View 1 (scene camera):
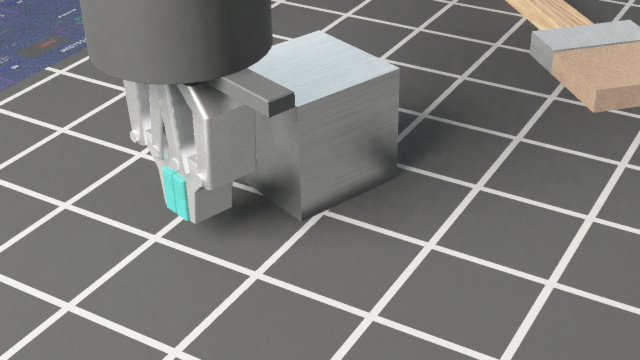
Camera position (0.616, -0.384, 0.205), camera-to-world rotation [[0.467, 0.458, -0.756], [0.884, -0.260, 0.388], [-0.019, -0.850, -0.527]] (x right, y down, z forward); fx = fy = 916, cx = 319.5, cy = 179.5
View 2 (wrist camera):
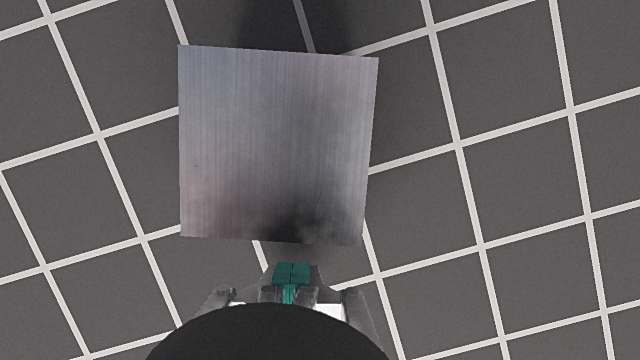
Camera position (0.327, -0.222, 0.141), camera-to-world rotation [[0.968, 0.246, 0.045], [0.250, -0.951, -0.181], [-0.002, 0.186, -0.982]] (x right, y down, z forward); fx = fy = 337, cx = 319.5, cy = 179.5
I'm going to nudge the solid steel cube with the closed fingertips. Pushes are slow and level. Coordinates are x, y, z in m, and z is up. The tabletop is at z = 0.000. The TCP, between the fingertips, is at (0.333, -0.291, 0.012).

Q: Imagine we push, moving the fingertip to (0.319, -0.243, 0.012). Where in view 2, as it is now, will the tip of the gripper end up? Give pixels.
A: (288, 164)

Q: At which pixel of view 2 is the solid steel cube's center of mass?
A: (284, 143)

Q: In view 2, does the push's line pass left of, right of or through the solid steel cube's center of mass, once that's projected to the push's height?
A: Through it

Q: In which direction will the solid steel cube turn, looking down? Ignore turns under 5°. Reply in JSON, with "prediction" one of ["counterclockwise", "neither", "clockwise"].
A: {"prediction": "neither"}

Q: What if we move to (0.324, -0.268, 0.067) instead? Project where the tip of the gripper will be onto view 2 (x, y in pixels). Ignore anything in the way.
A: (261, 299)
